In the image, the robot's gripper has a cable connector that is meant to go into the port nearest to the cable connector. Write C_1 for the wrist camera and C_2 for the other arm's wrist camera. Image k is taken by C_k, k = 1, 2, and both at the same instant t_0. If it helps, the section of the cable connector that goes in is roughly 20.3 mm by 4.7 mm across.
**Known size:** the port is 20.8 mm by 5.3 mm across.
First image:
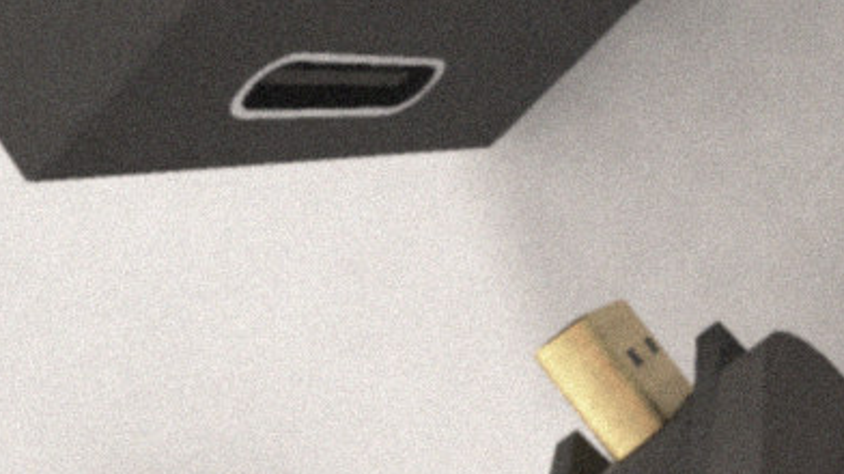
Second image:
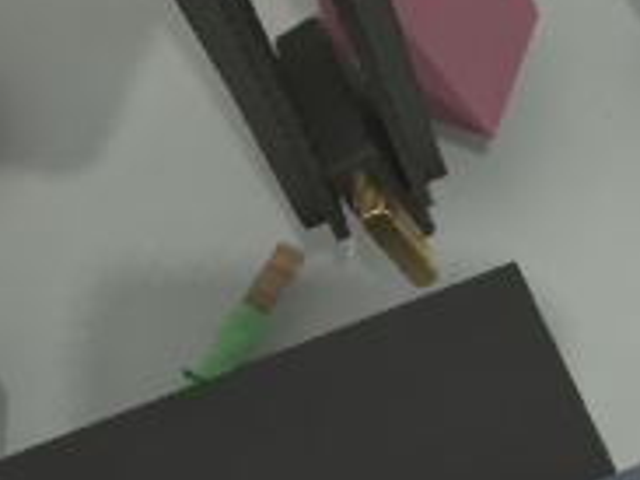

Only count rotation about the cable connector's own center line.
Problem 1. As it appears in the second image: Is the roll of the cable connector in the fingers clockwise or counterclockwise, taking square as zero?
Counterclockwise
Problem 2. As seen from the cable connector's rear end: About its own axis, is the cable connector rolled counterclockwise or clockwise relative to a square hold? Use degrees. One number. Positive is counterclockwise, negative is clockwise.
-11
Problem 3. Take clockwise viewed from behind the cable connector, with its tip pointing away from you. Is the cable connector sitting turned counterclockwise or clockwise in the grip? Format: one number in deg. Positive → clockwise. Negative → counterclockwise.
11
